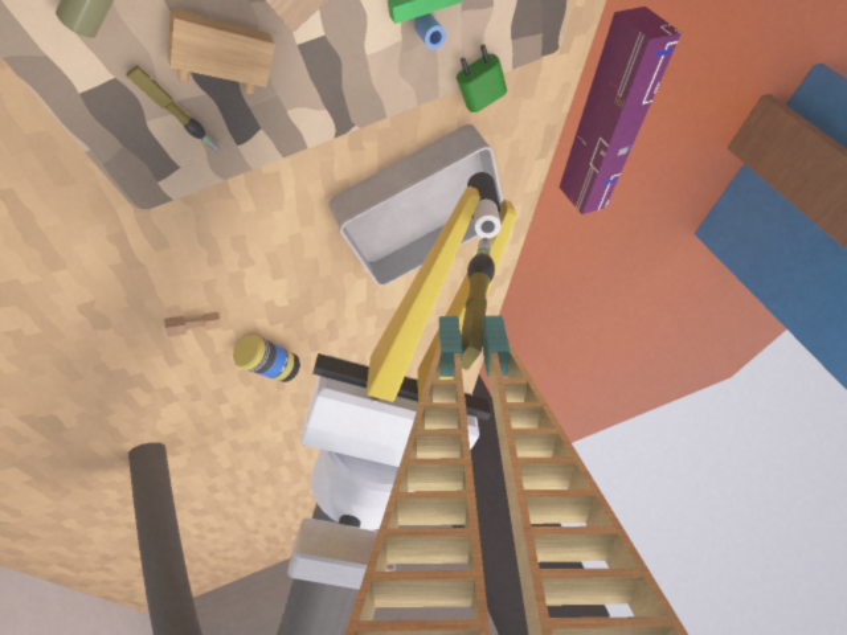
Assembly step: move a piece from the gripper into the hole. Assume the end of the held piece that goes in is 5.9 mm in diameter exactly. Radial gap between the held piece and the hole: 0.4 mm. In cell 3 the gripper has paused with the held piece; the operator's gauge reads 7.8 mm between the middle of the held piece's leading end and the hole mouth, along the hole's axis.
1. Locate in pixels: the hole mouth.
(487, 227)
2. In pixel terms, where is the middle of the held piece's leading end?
(485, 241)
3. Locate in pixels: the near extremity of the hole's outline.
(486, 220)
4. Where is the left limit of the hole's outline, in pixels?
(480, 228)
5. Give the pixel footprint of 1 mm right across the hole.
2.2
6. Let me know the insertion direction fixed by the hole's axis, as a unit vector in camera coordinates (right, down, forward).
[0.02, -0.62, 0.79]
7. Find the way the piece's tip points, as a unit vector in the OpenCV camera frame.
[0.17, -0.60, 0.78]
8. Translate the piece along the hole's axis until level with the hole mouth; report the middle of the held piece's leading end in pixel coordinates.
(484, 233)
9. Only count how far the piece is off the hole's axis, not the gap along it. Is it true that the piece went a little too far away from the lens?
Yes
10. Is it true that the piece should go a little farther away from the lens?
No
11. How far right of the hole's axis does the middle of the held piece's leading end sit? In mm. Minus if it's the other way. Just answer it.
-2.2
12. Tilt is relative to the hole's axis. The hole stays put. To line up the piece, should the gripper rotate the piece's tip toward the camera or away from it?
Rotate the tip 2° toward the camera.
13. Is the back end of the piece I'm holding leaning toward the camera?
Yes.
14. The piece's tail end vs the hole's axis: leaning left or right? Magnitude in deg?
left, 8 degrees
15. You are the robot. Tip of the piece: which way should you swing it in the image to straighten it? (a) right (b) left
b
